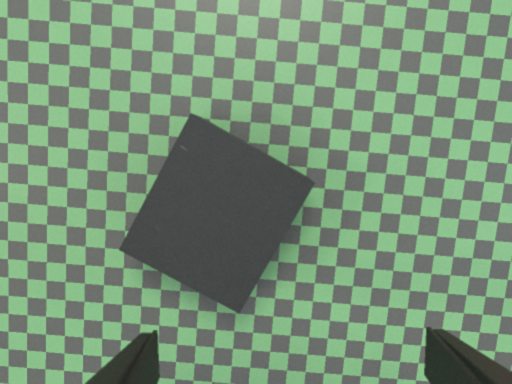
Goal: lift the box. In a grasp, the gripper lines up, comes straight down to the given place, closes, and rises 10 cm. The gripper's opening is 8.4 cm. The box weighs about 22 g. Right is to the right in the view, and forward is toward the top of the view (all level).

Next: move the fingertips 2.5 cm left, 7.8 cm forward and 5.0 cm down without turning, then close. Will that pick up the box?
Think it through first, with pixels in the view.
Open fingertips: (121, 112) and (324, 109)
Their height above the table: 1.2 cm
Way in: clear.
The fingers overlap it by 1.6 cm from their tips.
They meet a corner or a slope.
That's too steep for friction to hold.
Answer: No.
